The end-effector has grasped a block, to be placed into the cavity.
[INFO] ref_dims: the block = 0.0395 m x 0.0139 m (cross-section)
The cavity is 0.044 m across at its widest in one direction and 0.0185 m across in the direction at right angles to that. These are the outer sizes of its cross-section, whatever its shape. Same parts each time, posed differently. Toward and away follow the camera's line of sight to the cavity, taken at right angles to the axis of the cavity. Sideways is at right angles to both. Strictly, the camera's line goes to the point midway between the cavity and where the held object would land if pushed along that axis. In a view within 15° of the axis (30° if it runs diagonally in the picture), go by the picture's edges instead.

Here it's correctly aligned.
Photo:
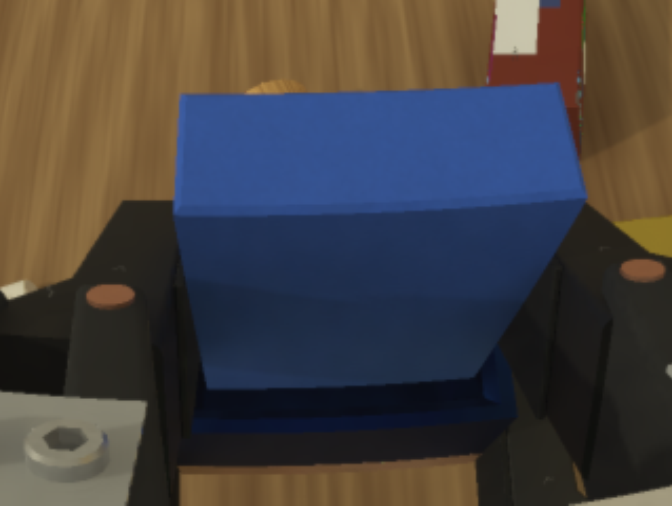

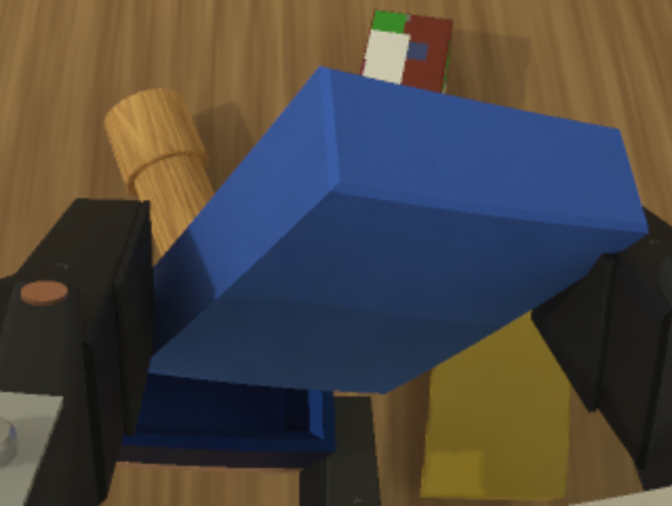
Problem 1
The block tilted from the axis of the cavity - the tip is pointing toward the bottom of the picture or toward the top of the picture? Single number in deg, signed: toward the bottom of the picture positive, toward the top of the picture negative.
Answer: +4
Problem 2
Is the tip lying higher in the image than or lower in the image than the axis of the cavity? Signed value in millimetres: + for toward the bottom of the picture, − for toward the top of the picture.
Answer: +1.8
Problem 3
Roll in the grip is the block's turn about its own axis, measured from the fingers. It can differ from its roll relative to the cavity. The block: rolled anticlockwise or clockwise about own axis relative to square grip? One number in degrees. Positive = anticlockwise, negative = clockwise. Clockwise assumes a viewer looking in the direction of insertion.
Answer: +1
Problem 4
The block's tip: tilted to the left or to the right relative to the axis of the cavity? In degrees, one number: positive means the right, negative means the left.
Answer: -14

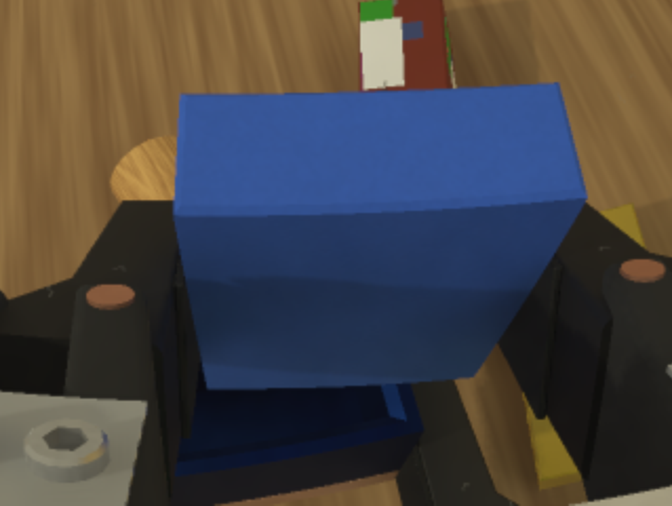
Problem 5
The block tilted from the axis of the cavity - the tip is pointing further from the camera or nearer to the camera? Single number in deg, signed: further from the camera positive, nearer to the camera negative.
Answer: +3
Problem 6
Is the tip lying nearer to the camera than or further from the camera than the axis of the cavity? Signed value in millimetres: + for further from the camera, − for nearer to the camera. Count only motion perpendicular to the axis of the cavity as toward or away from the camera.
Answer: +4.8
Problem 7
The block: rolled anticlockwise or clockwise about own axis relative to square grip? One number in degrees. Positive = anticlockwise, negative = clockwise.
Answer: 0
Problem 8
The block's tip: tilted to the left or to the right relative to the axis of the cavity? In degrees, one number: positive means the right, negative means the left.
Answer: +1

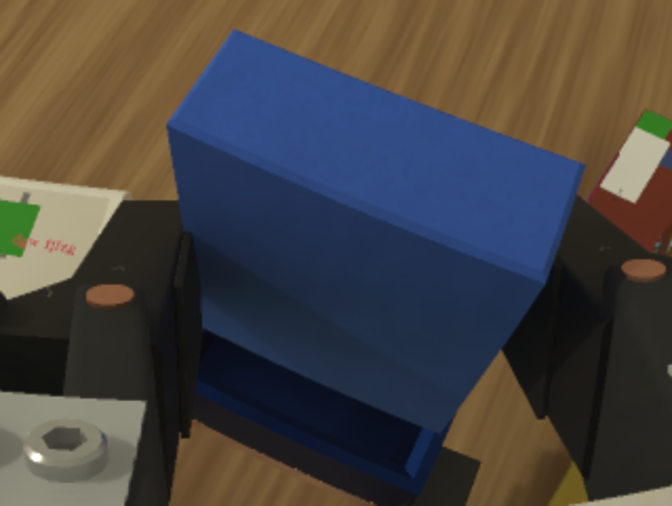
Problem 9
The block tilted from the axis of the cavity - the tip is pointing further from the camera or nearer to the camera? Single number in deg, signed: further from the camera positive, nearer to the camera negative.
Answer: 0
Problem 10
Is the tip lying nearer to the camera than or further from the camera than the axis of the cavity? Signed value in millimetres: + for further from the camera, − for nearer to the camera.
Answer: -2.7
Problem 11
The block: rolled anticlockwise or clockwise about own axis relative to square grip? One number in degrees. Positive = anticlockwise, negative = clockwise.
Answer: -28
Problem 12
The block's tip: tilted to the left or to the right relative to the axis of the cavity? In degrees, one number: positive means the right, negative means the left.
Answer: +6

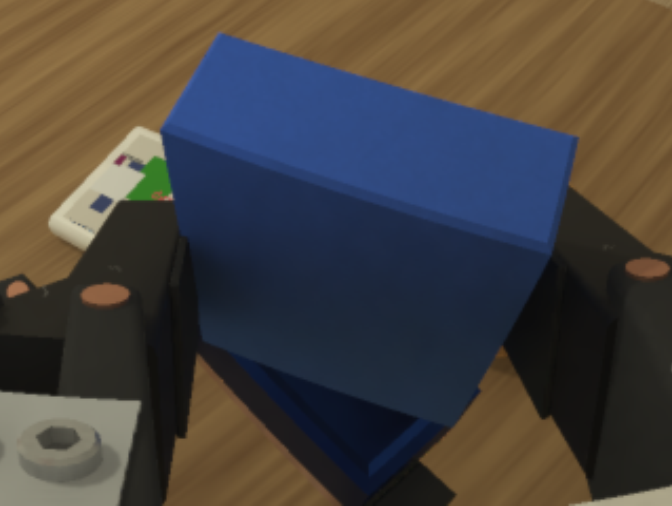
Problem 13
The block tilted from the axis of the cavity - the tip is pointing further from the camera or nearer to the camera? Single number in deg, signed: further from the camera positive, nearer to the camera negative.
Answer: -2
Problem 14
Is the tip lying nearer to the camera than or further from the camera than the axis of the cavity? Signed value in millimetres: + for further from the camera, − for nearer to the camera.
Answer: -8.1
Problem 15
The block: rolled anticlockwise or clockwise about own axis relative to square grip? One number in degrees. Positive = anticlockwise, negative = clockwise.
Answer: -24
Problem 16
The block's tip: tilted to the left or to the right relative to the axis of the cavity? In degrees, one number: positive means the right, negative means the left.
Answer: +1

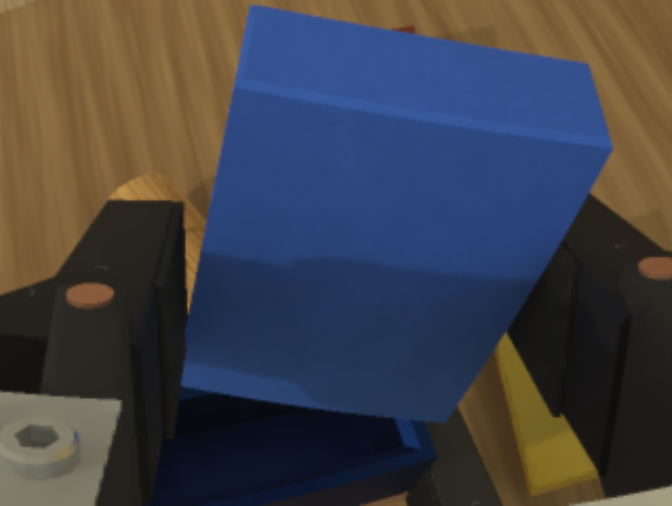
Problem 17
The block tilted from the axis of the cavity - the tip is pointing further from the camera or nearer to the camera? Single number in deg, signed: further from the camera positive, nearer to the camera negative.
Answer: -11
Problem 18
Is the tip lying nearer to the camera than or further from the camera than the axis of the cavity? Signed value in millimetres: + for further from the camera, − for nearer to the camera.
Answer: +2.0
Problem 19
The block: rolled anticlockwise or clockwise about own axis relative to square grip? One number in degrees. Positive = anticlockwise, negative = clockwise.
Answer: -6
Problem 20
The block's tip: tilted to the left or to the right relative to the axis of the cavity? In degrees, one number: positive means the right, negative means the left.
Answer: -5

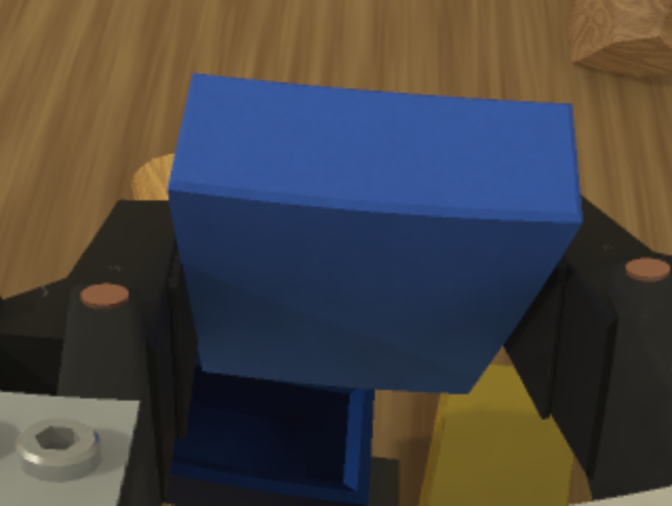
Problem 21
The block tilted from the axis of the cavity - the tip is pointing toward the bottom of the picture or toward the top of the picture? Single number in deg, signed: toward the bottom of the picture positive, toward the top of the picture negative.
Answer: -2
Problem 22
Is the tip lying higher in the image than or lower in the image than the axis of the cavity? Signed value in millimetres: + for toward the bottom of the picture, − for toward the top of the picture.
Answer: -1.9
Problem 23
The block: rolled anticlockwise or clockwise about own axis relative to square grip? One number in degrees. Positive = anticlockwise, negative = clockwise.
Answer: -8
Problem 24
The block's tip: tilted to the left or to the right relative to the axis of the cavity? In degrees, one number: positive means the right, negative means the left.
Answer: +16

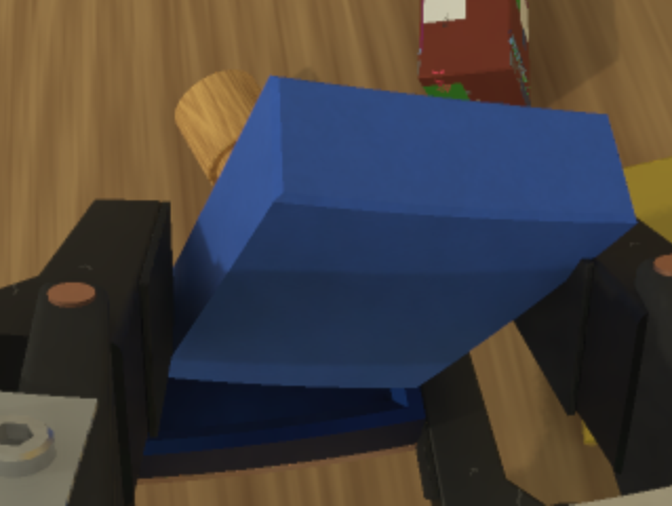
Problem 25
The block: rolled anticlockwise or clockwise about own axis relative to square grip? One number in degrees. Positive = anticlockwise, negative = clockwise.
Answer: 0
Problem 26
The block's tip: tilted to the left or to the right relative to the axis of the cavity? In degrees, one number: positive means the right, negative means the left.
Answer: -21
